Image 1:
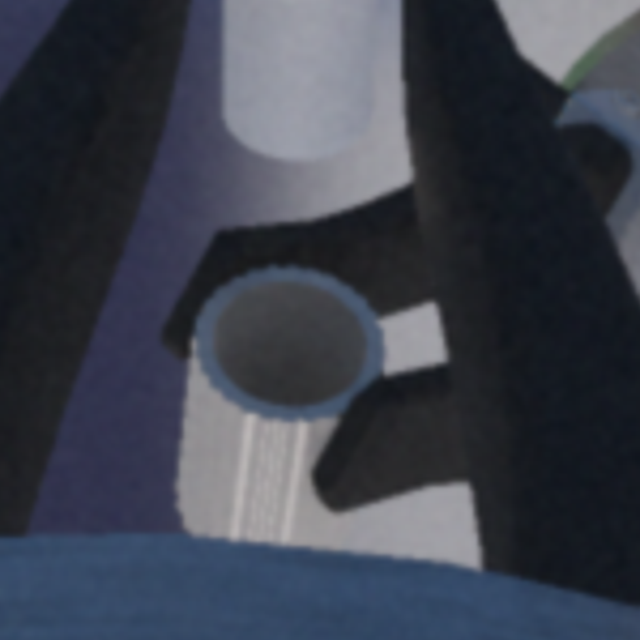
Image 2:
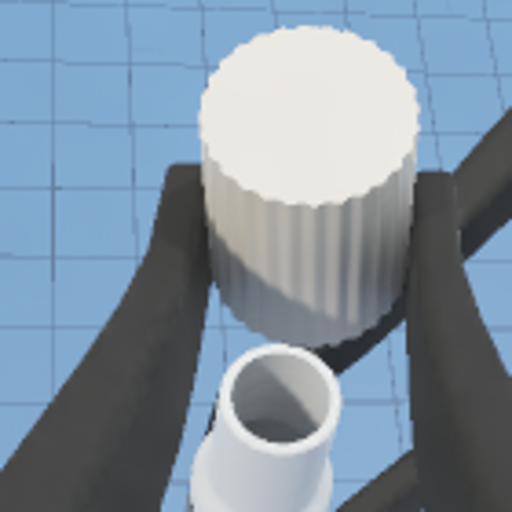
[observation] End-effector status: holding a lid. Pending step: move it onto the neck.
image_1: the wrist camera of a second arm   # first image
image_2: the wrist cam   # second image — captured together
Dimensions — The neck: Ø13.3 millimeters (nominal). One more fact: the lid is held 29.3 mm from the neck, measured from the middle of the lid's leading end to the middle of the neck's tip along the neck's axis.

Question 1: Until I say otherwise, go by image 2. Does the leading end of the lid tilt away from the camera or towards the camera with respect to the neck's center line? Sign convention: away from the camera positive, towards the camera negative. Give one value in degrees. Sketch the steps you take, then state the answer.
Leading end at (309, 261)
20 mm back along its center line: (309, 143)
If it were straight, that would be at (335, 144)
The difference has a component of 4.1 px towards the camera
At about 9.43 px/mm, that's 4.1 / 9.43 = 0.4 mm
Its tail end leans asin(0.4 / 20) = 1° that way, so its leading end points away from the camera
=> 1
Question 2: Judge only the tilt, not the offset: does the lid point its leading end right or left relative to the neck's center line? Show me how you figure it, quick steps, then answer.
Leading end at (309, 261)
20 mm back along its center line: (309, 143)
If it were straight, that would be at (335, 144)
The difference has a component of 25.9 px left
At about 11.49 px/mm, that's 25.9 / 11.49 = 2.3 mm
Its tail end leans asin(2.3 / 20) = 7° that way, so its leading end points right
=> Right
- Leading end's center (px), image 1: (290, 342)
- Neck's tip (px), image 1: (297, 112)
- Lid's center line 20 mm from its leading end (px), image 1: (271, 468)
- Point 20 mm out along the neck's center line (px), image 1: (293, 275)
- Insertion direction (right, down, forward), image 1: [0.04, -0.85, -0.53]
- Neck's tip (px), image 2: (281, 397)
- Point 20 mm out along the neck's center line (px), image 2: (301, 307)
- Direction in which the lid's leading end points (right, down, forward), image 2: [-0.03, 0.58, 0.81]
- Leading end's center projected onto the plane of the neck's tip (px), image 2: (277, 399)
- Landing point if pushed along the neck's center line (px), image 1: (296, 109)
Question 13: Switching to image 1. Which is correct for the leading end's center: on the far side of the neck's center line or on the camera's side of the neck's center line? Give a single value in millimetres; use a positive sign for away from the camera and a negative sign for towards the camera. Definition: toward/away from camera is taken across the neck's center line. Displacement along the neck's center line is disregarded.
0.4
